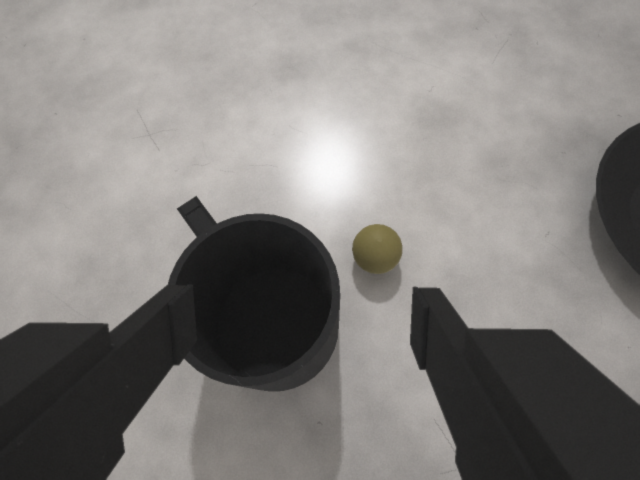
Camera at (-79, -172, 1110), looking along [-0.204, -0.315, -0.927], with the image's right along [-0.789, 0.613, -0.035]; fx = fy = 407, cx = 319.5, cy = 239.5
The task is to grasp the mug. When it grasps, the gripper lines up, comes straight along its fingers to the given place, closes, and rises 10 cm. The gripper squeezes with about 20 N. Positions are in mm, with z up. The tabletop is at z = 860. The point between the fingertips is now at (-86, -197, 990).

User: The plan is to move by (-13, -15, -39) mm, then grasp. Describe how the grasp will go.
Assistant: The fingers miss it, and close on air.

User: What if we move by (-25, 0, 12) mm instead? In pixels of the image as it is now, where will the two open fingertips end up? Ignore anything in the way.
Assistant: (256, 250) and (484, 251)

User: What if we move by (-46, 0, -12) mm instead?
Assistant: (318, 238) and (504, 239)
